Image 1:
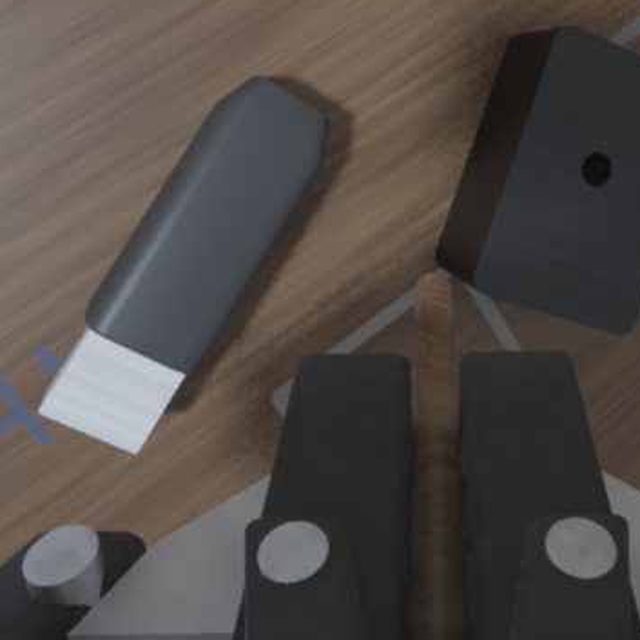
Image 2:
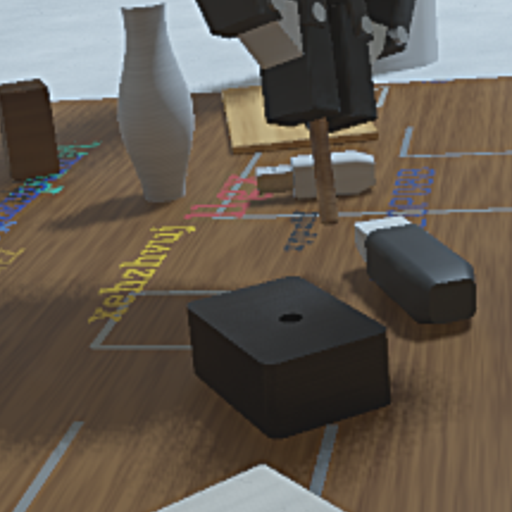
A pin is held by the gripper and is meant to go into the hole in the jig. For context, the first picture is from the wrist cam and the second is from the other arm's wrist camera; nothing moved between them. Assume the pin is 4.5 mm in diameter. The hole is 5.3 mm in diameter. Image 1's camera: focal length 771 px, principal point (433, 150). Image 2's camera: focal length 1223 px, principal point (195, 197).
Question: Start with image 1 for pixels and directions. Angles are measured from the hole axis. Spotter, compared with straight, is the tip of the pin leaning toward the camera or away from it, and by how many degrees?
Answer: Away from the camera, 11°

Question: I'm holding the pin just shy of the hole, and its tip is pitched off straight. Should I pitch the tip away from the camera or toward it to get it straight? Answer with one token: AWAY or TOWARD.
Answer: TOWARD

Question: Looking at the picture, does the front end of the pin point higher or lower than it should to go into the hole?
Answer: higher

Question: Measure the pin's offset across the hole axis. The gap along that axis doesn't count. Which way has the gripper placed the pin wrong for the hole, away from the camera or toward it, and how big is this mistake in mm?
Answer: Toward the camera, 23.4 mm.

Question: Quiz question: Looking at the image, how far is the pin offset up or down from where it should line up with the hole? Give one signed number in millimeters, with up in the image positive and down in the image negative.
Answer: -22.8 mm

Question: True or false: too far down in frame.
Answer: True
